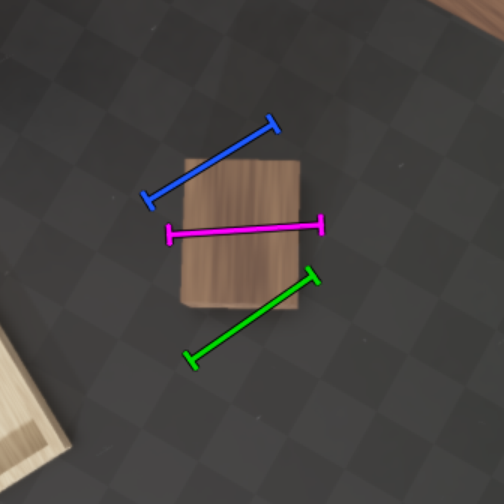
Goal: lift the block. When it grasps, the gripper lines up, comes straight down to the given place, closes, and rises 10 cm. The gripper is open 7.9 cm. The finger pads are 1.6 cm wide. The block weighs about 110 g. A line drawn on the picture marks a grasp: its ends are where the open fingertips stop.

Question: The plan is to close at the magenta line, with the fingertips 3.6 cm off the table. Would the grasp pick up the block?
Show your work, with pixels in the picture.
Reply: Open fingertips: (169, 234) and (321, 224)
Way in: clear.
The fingers overlap it by 0.6 cm from their tips.
Width at the pads: 5.9 cm
Once gripped, the pads press on it about 5° from head-on.
Weight: about 110 g
Center of mass: (243, 236), 0.1 cm horizontally from the middle of where it's gripped
The pads can hold that.
Answer: Yes.
